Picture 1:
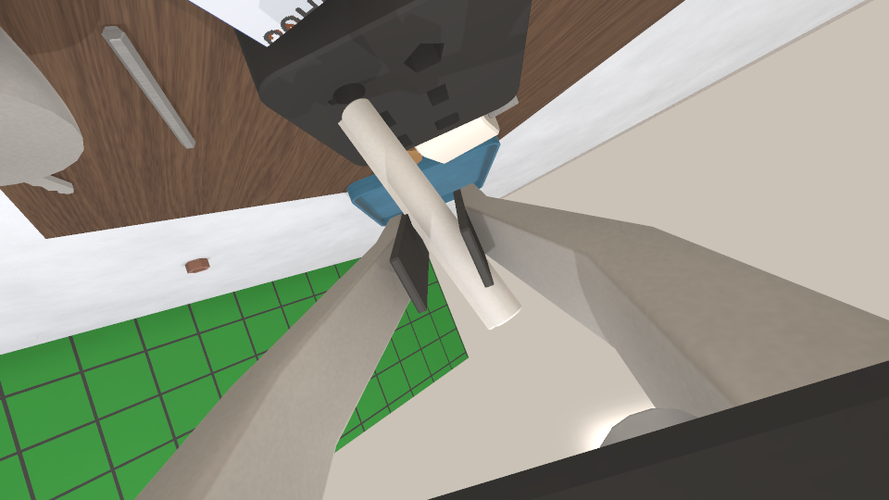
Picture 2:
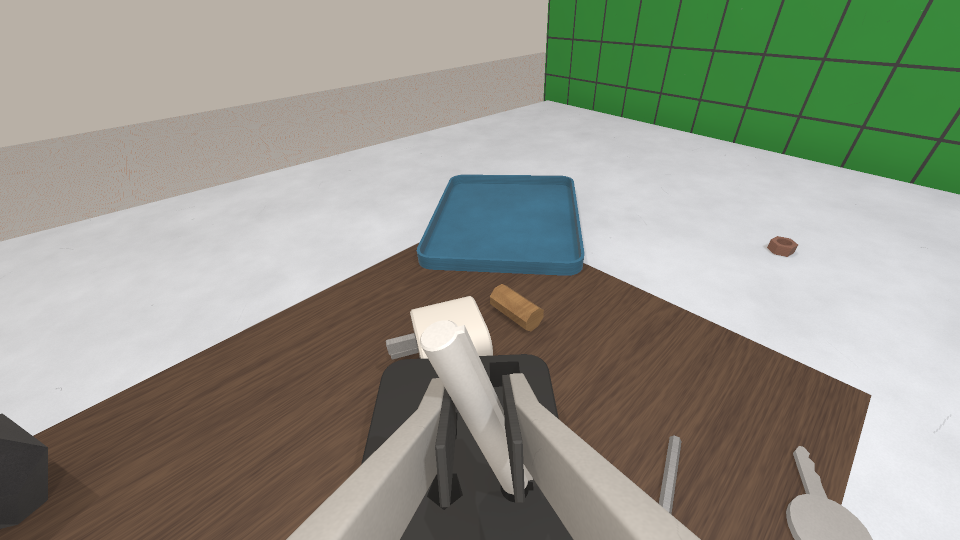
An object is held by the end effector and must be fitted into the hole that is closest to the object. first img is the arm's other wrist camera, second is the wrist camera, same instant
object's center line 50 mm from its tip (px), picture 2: x=473, y=400
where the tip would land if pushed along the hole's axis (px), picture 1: x=349, y=94
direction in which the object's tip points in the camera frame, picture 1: [-0.59, -0.80, 0.08]
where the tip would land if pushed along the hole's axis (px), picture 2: x=514, y=486
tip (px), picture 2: x=514, y=479
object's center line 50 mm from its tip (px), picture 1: x=449, y=237
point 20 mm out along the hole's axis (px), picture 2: x=515, y=459
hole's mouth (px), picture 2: x=514, y=486
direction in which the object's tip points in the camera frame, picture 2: [0.29, 0.77, 0.56]
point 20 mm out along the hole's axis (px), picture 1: x=372, y=152
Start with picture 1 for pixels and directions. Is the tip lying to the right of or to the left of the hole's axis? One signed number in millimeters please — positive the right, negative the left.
0.0
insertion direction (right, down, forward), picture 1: [-0.37, -0.93, 0.07]
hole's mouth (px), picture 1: x=349, y=94
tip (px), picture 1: x=355, y=109
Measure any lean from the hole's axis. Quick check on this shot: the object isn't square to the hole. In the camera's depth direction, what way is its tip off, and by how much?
Away from the camera, 2.4°
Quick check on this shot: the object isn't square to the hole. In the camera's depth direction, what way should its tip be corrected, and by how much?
Toward the camera, 2.4°
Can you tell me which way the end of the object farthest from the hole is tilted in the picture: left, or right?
Right
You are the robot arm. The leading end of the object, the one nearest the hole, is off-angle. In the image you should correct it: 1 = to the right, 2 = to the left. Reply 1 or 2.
1
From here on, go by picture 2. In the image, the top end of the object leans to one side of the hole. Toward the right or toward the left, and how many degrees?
Toward the left, 14.4°
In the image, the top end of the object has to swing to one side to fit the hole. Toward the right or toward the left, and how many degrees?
Toward the right, 14.4°
